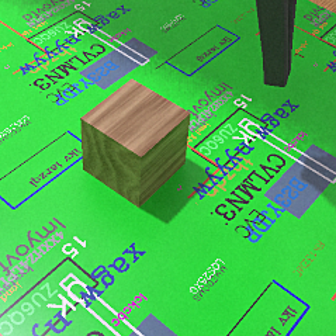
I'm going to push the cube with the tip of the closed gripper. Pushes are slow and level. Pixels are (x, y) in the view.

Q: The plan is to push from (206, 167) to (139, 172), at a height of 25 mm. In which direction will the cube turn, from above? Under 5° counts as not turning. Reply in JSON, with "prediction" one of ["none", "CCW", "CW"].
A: {"prediction": "CW"}
